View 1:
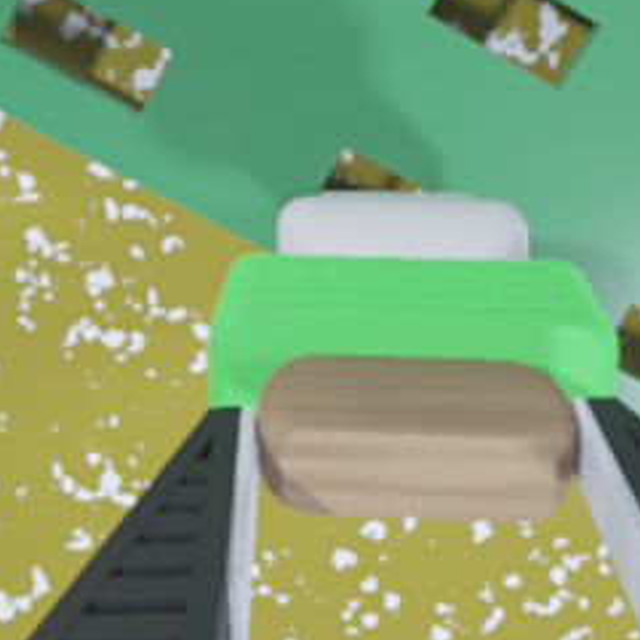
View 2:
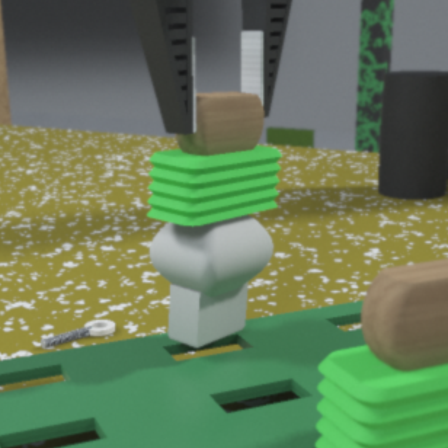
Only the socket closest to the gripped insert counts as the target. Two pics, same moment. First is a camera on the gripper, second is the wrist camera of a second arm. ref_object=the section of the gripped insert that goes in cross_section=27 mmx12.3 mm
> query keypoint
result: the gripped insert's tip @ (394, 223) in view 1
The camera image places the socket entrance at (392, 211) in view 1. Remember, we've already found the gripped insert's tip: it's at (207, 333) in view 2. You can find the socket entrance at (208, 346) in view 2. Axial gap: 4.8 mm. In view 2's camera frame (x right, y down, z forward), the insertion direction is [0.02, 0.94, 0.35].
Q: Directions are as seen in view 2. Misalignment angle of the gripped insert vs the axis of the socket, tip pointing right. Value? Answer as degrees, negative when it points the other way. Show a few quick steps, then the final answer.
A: Tip at (207, 333)
50 mm back along its center line: (216, 189)
If it were straight, that would be at (204, 189)
The difference has a component of 12.0 px right
At about 3.09 px/mm, that's 12.0 / 3.09 = 3.9 mm
Its back end leans asin(3.9 / 50) = 4° that way, so its tip points left
So: -4
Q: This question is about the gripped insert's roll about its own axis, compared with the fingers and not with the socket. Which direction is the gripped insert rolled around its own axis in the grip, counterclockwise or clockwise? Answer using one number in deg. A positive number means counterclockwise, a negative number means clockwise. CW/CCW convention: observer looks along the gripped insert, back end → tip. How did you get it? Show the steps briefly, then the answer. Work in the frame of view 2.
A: Across its tip, its midline runs from (193, 329) to (220, 338)
Square in the fingers, that would run from (193, 329) to (221, 338)
So it's rolled about 2° clockwise
So: -2
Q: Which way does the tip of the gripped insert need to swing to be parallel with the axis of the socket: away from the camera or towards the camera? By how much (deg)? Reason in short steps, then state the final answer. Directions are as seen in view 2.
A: If it were straight, the gripped insert would be seen about 68° from end-on
It's seen about 70° from end-on
Its back end leans 70 - 68 = 2° away from the camera, so its tip points towards the camera
So: 2° away
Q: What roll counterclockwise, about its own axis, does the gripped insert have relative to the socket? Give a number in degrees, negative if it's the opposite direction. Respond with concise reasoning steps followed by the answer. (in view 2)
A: Across its tip, its midline runs from (193, 329) to (220, 338)
Matched to the socket, that would run from (200, 327) to (213, 339)
So it's rolled about 30° counterclockwise
So: 30
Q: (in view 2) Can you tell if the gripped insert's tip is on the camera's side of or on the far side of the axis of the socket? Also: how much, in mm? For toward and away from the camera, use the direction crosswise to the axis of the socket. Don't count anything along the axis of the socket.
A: 0.2 mm to the far side
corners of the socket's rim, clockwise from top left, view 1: (345, 146), (476, 217), (437, 274), (309, 206)
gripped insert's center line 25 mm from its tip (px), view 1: (399, 275)
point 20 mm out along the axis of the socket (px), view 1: (403, 255)
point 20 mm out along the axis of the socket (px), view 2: (207, 292)
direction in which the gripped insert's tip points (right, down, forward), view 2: [-0.06, 0.94, 0.33]
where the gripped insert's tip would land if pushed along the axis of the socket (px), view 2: (207, 346)
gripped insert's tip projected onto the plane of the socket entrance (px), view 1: (392, 213)
